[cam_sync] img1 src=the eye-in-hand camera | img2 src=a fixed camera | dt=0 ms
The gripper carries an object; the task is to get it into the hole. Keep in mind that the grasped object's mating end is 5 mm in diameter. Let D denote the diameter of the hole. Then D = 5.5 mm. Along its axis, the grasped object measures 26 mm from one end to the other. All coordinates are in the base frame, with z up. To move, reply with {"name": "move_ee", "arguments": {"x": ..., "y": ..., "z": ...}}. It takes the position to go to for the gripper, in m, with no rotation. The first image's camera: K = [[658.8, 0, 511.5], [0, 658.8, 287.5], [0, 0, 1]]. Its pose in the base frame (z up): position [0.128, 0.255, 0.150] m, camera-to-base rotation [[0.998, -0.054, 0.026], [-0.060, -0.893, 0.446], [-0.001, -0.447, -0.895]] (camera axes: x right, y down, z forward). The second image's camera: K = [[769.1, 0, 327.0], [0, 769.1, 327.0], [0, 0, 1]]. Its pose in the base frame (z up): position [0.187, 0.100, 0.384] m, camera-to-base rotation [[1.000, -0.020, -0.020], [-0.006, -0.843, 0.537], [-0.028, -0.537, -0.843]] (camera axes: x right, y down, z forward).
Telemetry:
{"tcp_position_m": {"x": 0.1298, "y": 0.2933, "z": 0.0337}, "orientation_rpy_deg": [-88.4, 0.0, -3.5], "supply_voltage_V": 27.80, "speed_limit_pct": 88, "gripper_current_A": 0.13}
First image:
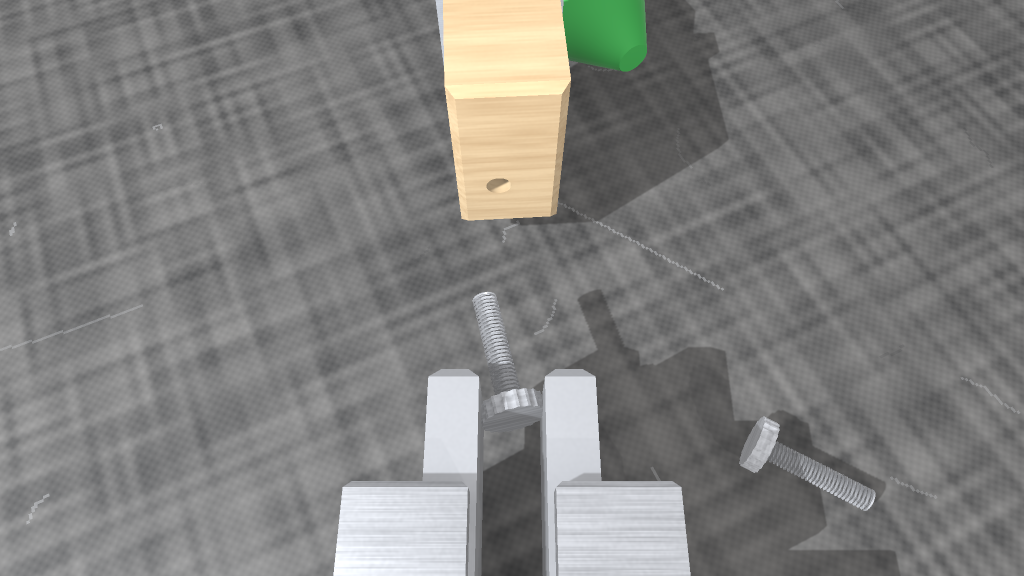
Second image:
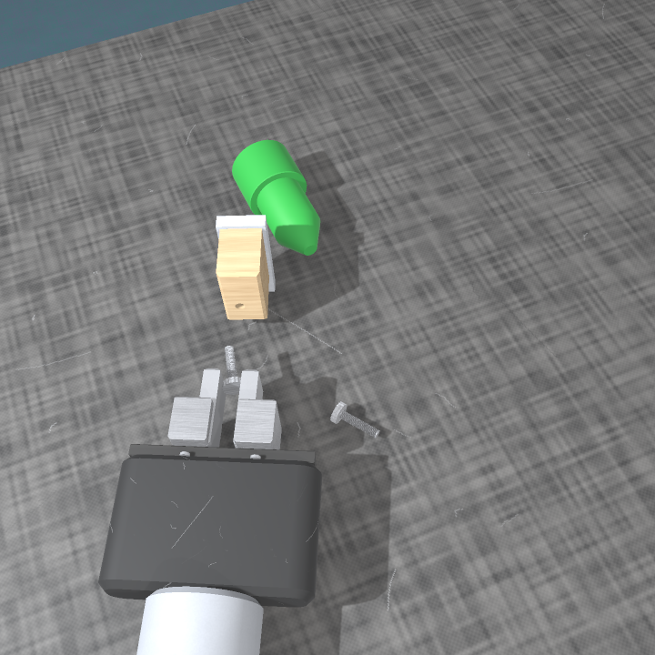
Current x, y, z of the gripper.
{"x": 0.1298, "y": 0.2933, "z": 0.0337}
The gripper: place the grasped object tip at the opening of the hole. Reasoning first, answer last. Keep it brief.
Now at {"x": 0.1298, "y": 0.2933, "z": 0.0337}
Move by {"x": 0.0043, "y": 0.0277, "z": -0.0011}
x: 0.1298 + 0.0043 = 0.1341
y: 0.2933 + 0.0277 = 0.3210
z: 0.0337 - 0.0011 = 0.0326
Answer: {"name": "move_ee", "arguments": {"x": 0.1341, "y": 0.3210, "z": 0.0326}}
